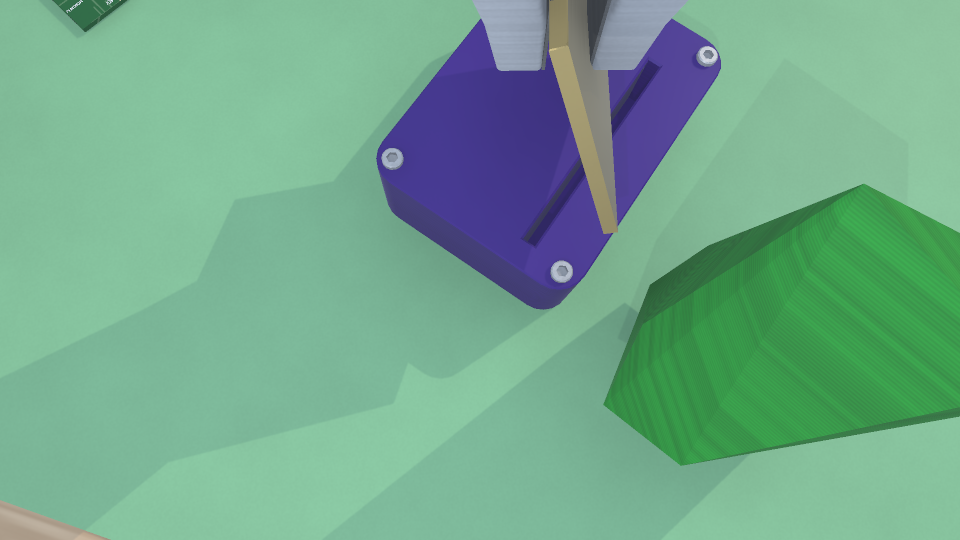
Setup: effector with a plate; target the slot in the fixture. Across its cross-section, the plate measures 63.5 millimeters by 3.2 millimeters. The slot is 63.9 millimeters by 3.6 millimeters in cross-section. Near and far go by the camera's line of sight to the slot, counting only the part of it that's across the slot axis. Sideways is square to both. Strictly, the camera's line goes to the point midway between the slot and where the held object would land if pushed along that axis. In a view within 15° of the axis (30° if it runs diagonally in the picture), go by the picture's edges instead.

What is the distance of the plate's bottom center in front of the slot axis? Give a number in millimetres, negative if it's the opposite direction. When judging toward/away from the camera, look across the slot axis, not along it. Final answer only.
0
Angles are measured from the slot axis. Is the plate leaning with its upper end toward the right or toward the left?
Its upper end is leaning toward the left.
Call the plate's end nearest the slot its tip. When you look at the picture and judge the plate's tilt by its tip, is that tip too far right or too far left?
The tip is too far right.
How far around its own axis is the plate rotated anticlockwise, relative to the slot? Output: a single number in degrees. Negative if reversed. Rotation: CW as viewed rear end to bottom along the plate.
34
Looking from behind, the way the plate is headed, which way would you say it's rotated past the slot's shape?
Counterclockwise.
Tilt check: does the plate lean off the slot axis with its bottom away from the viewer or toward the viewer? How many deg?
6° toward
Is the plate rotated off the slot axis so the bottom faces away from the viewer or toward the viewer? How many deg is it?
6° toward
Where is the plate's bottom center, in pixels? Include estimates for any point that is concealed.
[605, 128]
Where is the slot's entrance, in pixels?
[594, 148]
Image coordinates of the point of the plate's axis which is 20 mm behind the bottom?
[590, 68]
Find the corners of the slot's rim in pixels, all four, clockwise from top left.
[649, 58], [660, 65], [535, 245], [523, 238]
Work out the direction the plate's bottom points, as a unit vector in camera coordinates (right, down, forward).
[0.32, 0.50, 0.80]
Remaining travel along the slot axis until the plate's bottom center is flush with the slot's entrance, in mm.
11 mm
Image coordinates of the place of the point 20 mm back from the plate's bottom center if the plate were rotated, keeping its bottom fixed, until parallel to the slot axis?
[626, 87]
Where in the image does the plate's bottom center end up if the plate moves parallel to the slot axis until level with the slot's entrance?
[594, 148]
